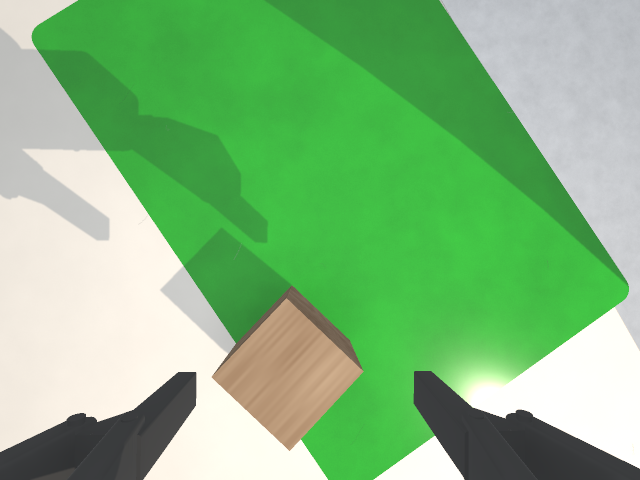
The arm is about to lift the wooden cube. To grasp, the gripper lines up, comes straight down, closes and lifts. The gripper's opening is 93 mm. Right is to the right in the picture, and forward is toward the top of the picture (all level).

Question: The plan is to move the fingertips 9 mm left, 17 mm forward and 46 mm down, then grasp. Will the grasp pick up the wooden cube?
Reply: No.

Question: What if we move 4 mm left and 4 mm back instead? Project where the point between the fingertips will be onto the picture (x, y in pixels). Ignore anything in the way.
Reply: (297, 397)

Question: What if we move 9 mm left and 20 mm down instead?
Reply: (288, 370)

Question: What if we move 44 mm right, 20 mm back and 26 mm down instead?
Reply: (393, 404)

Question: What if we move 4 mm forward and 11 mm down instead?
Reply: (306, 369)

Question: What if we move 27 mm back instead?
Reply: (306, 451)

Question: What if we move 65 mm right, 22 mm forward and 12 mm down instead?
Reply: (442, 327)

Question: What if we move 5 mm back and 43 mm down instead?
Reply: (306, 363)

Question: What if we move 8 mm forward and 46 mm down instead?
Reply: (306, 338)
